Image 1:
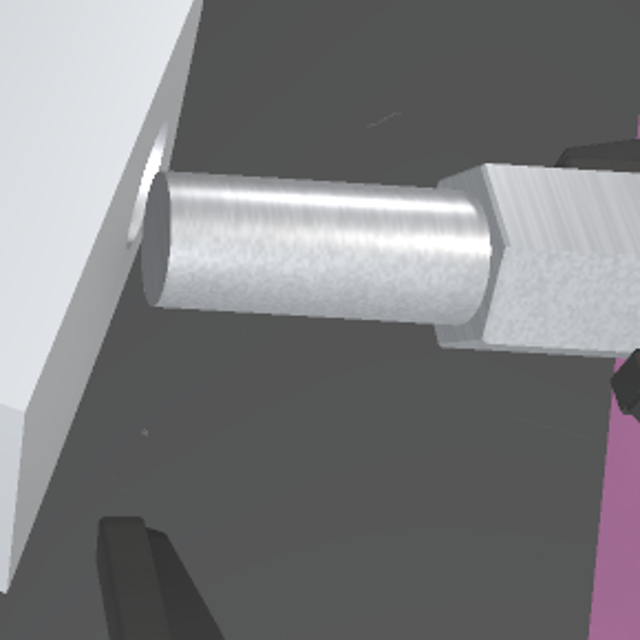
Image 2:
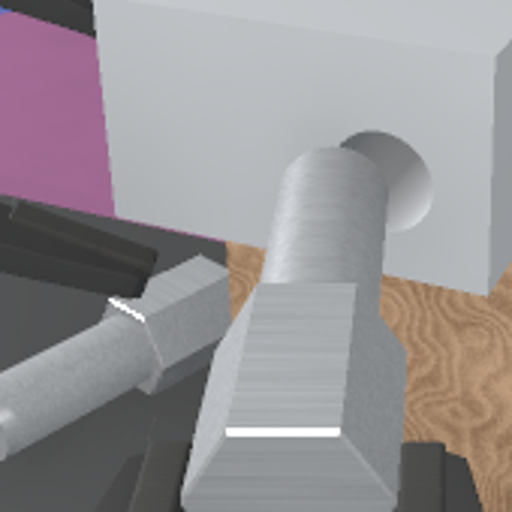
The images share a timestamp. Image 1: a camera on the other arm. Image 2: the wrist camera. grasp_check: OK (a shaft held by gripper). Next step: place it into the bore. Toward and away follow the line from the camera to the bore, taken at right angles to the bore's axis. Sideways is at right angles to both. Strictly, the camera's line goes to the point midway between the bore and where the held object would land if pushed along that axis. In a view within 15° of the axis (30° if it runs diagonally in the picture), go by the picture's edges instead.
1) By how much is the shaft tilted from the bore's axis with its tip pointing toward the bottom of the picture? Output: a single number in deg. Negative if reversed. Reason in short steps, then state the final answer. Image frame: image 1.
Tip at [155, 238]
50 mm back along its center line: [514, 261]
If it were straight, that would be at [535, 354]
The difference has a component of 84.2 px toward the top of the picture
At about 7.52 px/mm, that's 84.2 / 7.52 = 11.2 mm
Its rear end leans asin(11.2 / 50) = 13° that way, so its tip points toward the bottom of the picture
Answer: 13
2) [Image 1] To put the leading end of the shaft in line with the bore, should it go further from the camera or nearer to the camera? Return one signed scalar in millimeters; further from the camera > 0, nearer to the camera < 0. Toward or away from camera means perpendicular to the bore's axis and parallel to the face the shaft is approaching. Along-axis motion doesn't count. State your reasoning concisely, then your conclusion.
Image 1: tip at [155, 238], bore at [147, 184]
Image 2: tip at [334, 193], bore at [381, 181]
Let g be the gap along the axis, d the offset away from image 1's camera, and s the offset downward in image 1
s ≈ 6.9 mm
In image 1 it looks 3.2 mm out along the axis: 1.0 g + 0.09 d = 3.2
In image 2 it looks -4.6 mm across the axis (right is positive): 0.97 d - 0.22 s = -4.6
Solving: g = 3.5 mm, d = -3.2 mm
Answer: 3.2
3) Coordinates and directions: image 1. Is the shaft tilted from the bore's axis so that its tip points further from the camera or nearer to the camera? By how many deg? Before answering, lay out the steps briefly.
If it were straight, the shaft would be seen about 86° from end-on
It's seen about 102° from end-on
Its rear end leans 102 - 86 = 16° further from the camera, so its tip points nearer to the camera
Answer: 16 degrees nearer
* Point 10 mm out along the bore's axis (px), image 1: [218, 204]
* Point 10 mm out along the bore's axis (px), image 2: [357, 207]
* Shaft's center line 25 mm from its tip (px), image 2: [322, 278]
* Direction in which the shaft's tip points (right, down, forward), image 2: [0.00, -0.49, 0.87]
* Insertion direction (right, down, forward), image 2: [0.35, -0.39, 0.85]
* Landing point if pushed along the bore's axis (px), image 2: [343, 184]
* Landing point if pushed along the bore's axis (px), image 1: [131, 231]
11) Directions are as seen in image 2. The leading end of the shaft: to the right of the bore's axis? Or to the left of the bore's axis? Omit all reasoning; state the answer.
Left
